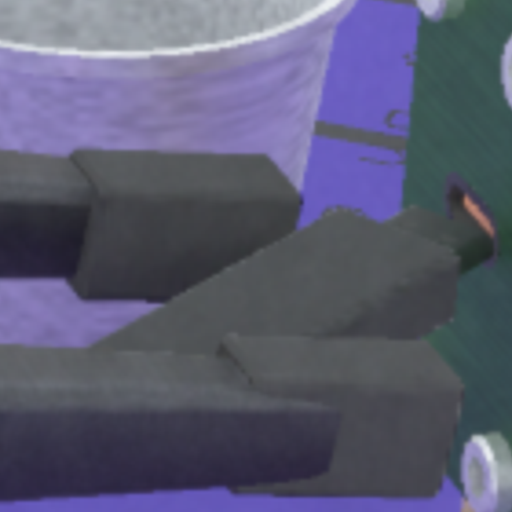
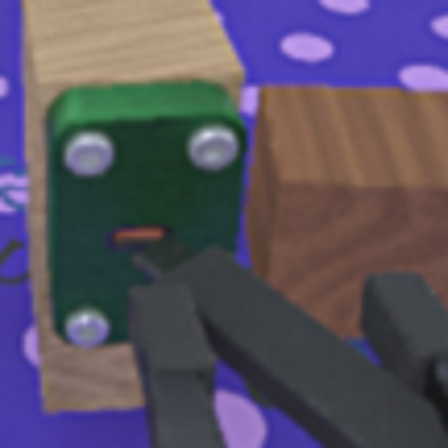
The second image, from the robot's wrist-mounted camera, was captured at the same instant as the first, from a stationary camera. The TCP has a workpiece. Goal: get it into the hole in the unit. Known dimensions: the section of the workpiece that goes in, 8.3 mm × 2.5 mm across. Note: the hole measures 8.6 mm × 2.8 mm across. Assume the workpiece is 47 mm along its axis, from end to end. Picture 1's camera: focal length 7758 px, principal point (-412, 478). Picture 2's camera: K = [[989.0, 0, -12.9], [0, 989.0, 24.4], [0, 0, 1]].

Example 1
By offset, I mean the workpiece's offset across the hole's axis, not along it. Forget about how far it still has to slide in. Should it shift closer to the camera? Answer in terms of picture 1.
No
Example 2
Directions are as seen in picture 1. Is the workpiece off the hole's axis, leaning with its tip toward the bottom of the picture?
No
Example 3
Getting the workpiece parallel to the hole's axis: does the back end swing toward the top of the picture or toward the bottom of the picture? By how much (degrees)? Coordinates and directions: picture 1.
15° up
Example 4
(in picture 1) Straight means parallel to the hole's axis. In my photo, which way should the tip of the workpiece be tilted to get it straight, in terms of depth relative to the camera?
Toward the camera
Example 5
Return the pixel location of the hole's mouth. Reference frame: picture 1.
(471, 219)
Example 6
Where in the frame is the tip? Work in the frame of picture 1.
(450, 232)
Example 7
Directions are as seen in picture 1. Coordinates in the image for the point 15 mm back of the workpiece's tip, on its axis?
(333, 298)
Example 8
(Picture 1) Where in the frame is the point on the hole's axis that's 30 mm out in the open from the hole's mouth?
(96, 259)
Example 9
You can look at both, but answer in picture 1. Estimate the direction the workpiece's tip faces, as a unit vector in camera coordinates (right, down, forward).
[0.65, -0.34, 0.68]
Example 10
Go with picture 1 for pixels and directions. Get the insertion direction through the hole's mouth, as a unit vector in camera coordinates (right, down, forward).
[0.96, -0.11, 0.27]
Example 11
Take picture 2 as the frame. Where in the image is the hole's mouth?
(140, 238)
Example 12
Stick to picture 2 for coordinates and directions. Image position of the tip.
(152, 248)
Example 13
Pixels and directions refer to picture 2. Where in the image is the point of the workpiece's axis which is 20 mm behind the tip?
(257, 331)
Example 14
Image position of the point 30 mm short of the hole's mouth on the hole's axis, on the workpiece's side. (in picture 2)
(181, 402)
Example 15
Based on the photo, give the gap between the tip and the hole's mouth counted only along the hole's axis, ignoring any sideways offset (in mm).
2.3
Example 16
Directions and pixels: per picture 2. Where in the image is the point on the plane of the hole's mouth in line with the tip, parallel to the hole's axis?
(149, 238)
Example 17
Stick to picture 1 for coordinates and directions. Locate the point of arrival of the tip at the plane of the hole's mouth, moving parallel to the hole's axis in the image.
(478, 229)
